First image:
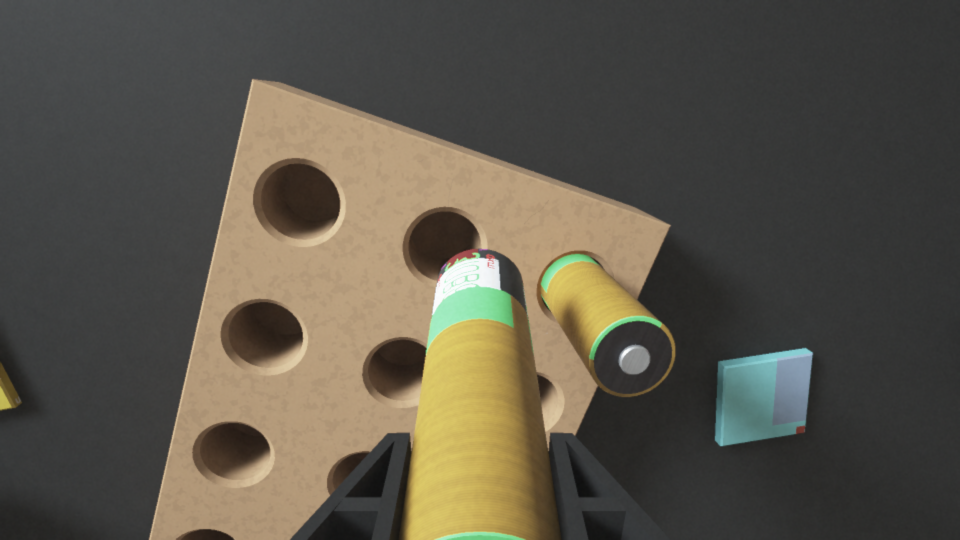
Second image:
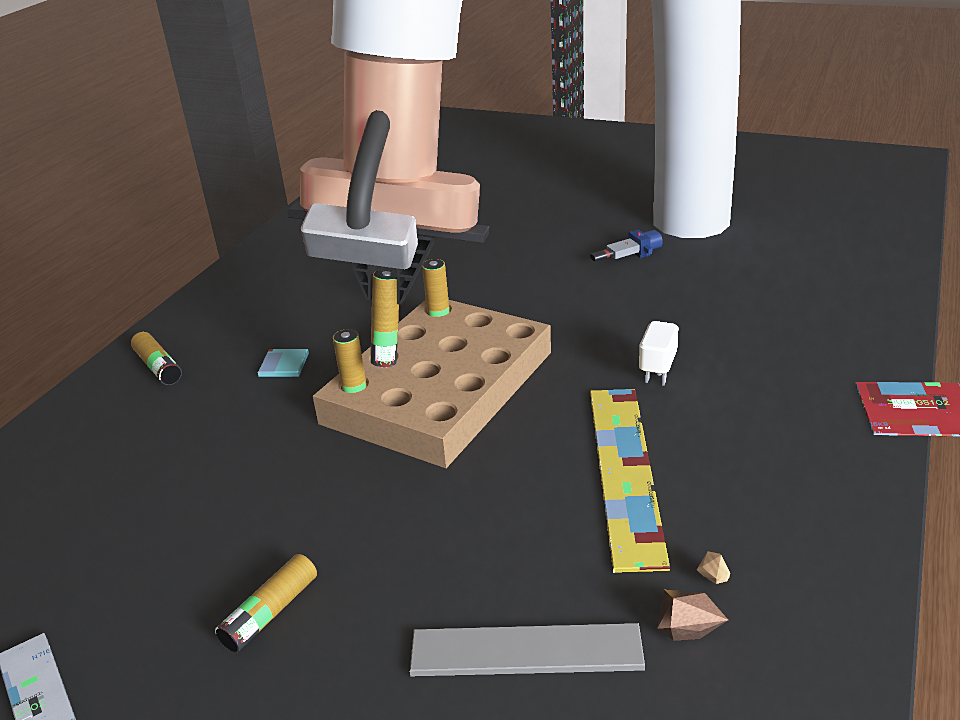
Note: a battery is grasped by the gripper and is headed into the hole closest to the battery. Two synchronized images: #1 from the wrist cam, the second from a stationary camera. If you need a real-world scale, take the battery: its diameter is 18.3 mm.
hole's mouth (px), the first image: (445, 248)
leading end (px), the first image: (479, 286)
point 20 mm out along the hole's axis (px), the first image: (449, 272)
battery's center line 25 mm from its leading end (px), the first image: (479, 358)
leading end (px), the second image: (383, 361)
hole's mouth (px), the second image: (396, 397)
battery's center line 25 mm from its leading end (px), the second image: (384, 329)
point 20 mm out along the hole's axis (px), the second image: (393, 374)
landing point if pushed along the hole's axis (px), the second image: (388, 396)
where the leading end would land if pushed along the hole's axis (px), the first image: (467, 249)

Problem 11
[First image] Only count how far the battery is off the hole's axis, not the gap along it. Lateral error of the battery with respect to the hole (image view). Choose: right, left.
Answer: Right

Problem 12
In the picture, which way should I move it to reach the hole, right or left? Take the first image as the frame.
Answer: left

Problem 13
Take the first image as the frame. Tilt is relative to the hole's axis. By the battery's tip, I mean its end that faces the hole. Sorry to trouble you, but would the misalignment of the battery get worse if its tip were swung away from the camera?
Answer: No

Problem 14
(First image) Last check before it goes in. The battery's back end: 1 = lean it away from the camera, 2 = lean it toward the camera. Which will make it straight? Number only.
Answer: 2

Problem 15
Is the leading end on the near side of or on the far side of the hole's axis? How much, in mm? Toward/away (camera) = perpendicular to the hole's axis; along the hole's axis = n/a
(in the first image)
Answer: 2 mm to the far side

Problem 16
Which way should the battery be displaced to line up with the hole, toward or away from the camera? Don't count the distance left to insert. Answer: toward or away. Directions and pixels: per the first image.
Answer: toward

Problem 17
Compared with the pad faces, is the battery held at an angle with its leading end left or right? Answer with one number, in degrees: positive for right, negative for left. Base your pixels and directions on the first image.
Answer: 0
